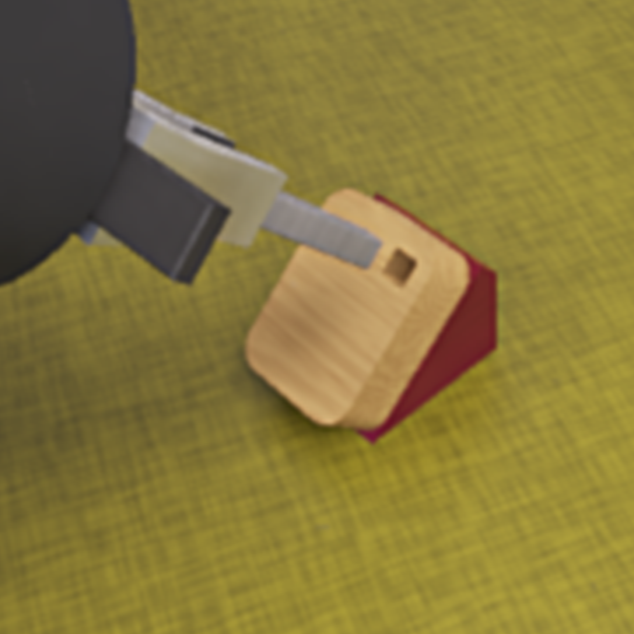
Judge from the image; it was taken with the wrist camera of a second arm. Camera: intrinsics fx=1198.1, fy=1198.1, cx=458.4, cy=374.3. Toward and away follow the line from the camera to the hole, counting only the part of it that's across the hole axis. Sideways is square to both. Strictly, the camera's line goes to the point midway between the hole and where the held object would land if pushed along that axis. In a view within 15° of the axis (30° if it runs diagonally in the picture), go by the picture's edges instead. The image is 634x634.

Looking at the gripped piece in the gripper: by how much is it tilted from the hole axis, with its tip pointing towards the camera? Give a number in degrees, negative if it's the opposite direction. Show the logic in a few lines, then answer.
If it were straight, the gripped piece would be seen about 36° from end-on
It's seen about 42° from end-on
Its tail end leans 42 - 36 = 6° further from the camera, so its tip points nearer to the camera
=> 6
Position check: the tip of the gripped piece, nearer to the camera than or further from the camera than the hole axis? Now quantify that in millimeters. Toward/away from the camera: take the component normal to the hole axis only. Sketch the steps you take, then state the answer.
Tip at (365, 249), hole at (398, 268)
Gap along the axis ≈ 26.3 mm
Pushed straight in, it lands at (416, 269)
Its miss has a component of 16.4 px nearer to the camera
Scale that way ≈ 2.89 px/mm
Offset = 16.4 / 2.89 = 5.7 mm
=> nearer, 5.7 mm
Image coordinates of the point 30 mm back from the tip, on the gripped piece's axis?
(291, 218)
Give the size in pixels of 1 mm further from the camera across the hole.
2.9
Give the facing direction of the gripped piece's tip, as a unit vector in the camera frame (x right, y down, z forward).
[0.55, 0.17, 0.82]
